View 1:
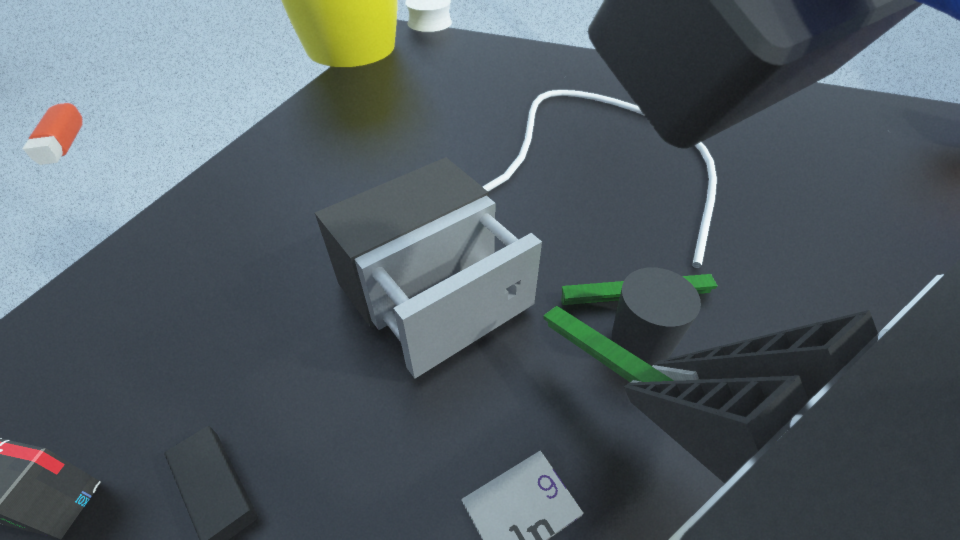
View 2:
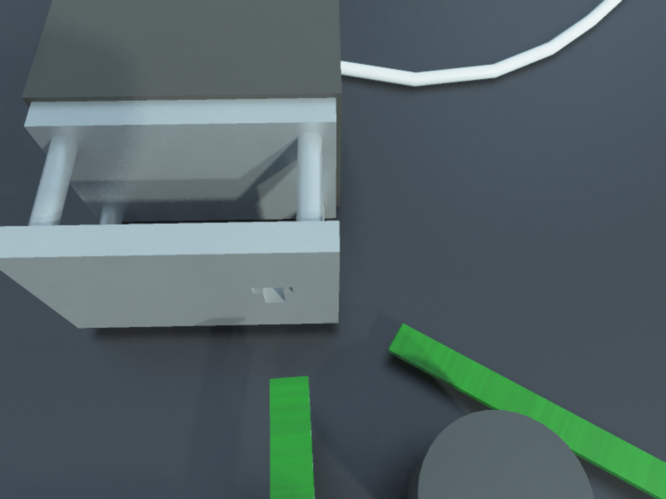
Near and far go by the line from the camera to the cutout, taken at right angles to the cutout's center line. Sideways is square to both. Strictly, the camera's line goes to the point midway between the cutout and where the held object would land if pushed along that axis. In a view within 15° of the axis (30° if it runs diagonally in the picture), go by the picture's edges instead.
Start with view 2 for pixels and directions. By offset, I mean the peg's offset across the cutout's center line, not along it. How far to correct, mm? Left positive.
4 mm
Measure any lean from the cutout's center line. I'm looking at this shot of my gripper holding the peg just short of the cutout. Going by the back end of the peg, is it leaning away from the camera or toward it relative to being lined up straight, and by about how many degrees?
Toward the camera, 11°
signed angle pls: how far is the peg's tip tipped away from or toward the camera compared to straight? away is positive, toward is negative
+11°
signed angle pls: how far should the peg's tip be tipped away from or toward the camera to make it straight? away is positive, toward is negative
-11°
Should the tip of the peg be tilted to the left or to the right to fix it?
The tip should be tilted to the right.
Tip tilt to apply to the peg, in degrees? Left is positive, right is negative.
-2°
